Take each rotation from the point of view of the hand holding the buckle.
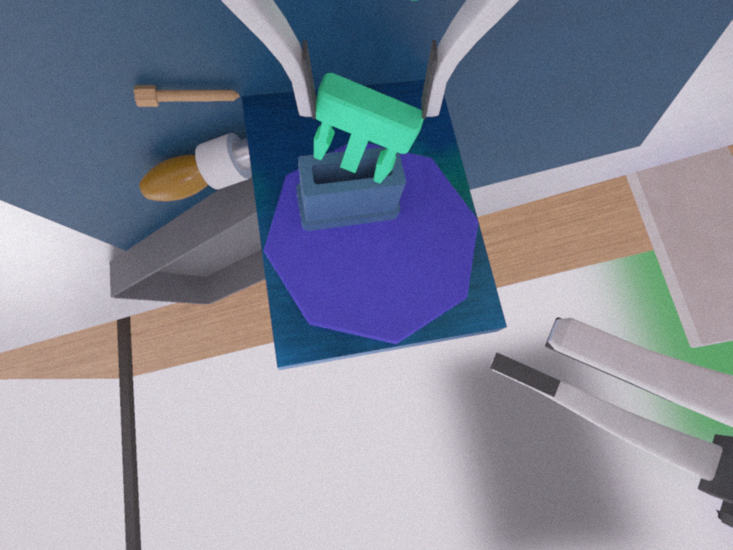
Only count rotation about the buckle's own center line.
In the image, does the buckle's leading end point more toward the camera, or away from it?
away
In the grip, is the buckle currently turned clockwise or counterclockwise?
clockwise
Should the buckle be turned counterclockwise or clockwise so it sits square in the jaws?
counterclockwise
